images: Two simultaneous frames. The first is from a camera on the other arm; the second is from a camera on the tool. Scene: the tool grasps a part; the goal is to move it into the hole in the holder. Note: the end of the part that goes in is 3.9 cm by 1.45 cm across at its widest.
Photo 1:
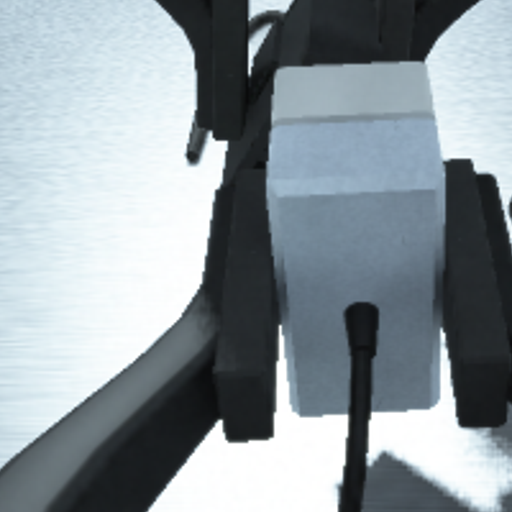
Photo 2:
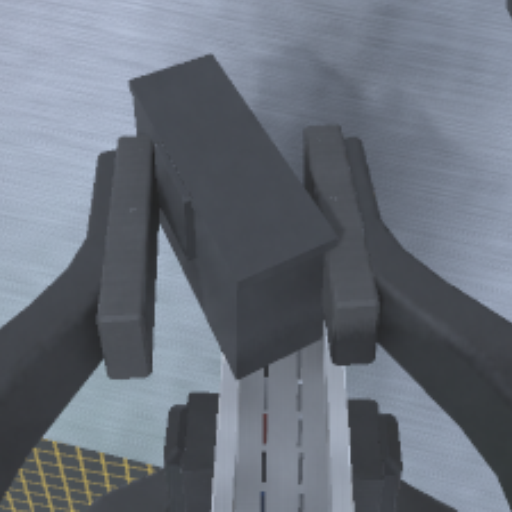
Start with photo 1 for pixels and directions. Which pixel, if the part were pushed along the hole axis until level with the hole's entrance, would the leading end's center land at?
(294, 234)

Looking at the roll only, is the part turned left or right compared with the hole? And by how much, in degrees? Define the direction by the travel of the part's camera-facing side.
right, 29.0°

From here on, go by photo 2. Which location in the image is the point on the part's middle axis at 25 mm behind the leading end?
(222, 154)

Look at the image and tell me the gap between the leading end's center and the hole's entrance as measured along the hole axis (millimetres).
22 mm

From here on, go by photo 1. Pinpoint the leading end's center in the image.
(298, 142)

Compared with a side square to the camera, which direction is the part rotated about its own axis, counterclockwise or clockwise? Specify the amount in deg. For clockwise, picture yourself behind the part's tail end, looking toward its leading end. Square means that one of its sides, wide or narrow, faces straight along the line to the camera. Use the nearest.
counterclockwise, 22.7°

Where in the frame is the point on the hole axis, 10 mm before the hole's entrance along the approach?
(354, 140)

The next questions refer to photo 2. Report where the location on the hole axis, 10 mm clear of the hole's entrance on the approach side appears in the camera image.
(283, 360)

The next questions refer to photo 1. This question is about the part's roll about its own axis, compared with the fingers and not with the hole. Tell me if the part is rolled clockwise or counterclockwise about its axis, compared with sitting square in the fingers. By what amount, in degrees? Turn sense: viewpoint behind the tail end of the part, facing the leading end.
counterclockwise, 23.4°

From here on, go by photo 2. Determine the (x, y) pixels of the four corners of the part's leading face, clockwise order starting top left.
(141, 187), (214, 160), (322, 340), (236, 382)

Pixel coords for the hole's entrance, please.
(282, 393)

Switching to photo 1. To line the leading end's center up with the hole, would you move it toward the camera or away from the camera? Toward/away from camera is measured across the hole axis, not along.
toward

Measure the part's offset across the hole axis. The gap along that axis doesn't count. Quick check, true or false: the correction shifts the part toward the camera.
True

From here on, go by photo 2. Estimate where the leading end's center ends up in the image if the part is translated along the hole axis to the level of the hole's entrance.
(227, 334)

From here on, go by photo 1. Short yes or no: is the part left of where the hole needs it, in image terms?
Yes

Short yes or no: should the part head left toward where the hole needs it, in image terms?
No

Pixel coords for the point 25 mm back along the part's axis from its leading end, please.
(303, 55)

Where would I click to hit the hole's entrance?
(356, 183)

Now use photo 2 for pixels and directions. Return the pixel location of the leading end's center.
(224, 257)

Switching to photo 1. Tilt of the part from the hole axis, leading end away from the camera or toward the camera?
away

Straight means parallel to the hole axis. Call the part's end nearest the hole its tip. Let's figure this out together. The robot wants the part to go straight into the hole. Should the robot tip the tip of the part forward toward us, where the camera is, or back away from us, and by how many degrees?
Forward toward us, 2.2 degrees.
